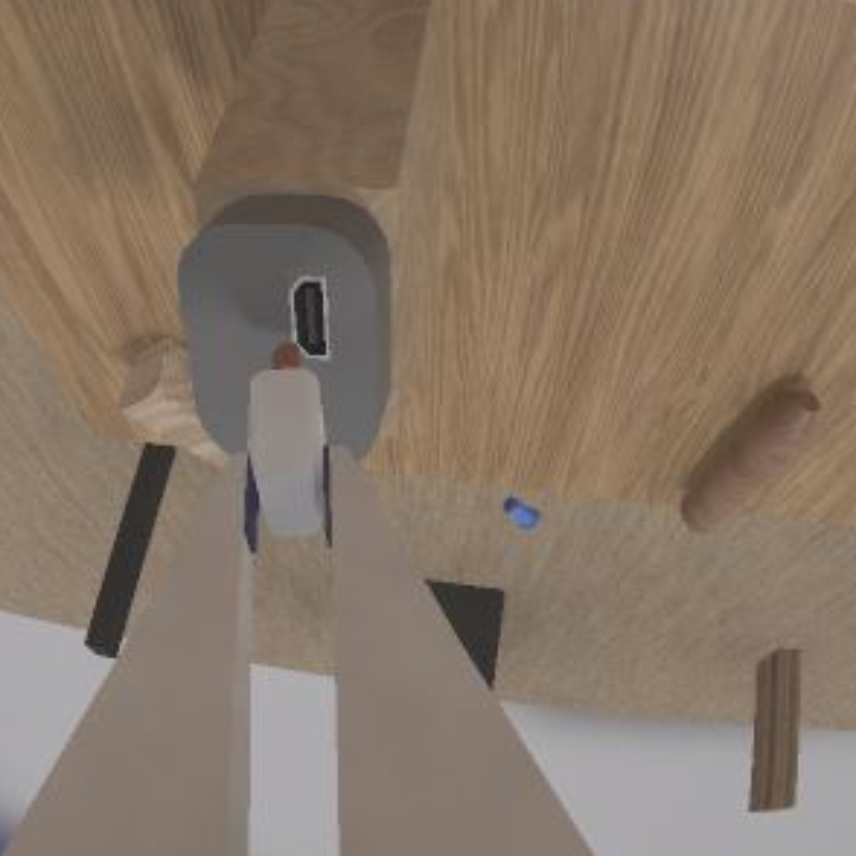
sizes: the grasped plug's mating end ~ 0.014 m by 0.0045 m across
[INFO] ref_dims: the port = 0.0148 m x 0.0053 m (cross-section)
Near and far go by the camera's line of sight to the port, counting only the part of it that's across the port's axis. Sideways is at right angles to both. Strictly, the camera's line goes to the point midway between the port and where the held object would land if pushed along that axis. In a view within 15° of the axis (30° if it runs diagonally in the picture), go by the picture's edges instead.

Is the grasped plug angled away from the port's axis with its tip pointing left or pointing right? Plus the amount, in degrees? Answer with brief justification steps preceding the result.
Tip at (289, 371)
20 mm back along its center line: (289, 464)
If it were straight, that would be at (254, 437)
The difference has a component of 43.6 px right
At about 6.59 px/mm, that's 43.6 / 6.59 = 6.6 mm
Its tail end leans asin(6.6 / 20) = 19° that way, so its tip points left
So: left, 19 degrees
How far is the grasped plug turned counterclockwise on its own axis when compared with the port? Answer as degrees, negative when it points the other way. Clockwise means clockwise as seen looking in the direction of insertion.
+1
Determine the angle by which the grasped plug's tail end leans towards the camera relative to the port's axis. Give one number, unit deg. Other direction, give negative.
-8
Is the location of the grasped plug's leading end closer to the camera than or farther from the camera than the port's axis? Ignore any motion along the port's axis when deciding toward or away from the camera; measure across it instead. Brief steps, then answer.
Tip at (289, 371), port at (309, 318)
Gap along the axis ≈ 11.3 mm
Pushed straight in, it lands at (305, 340)
Its miss has a component of 20.7 px farther from the camera
Scale that way ≈ 4.76 px/mm
Offset = 20.7 / 4.76 = 4.3 mm
So: farther
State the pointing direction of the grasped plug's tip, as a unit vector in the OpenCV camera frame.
[0.00, -0.78, 0.63]
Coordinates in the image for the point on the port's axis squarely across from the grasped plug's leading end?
(293, 348)
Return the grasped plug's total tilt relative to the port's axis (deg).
21 degrees
